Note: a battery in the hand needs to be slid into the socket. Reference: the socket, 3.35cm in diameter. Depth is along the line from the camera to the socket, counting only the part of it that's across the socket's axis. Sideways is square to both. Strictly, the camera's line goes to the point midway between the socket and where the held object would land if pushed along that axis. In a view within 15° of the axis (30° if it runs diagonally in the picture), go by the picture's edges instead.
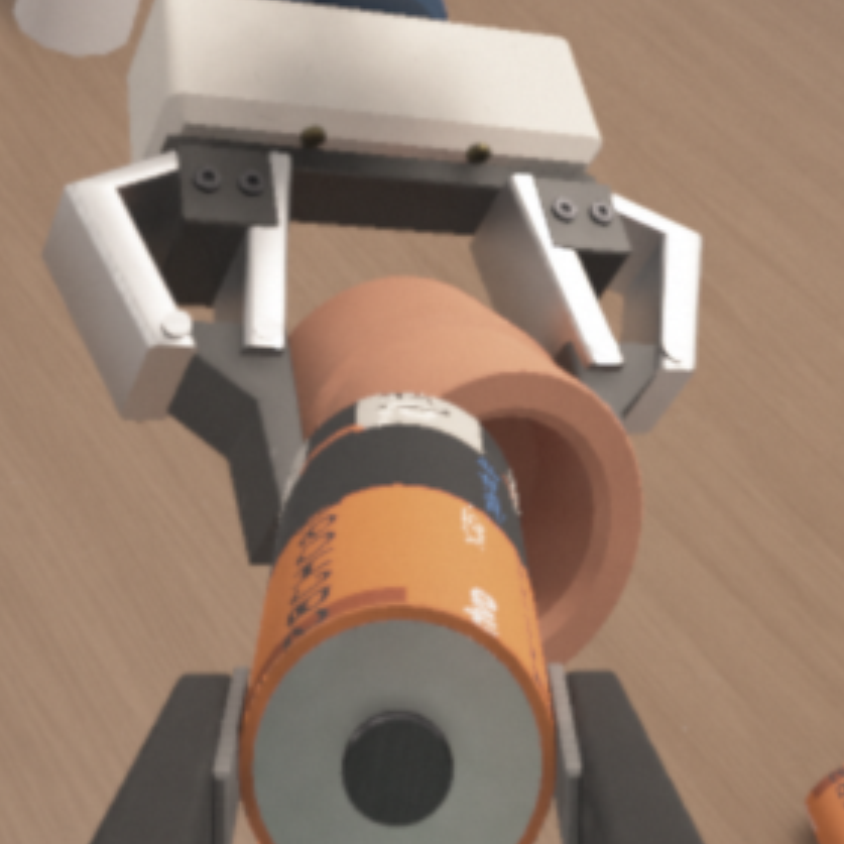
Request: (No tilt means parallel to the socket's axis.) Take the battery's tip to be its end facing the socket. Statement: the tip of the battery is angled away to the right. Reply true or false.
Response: true

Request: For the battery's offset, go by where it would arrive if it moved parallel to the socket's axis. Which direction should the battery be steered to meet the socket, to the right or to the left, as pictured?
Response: It should be steered to the right.

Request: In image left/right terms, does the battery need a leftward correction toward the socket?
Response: No

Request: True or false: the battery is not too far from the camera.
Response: True

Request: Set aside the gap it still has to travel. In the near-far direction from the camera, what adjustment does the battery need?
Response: Move it farther from the camera.

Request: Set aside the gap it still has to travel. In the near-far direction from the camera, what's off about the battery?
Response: It's too near the camera.
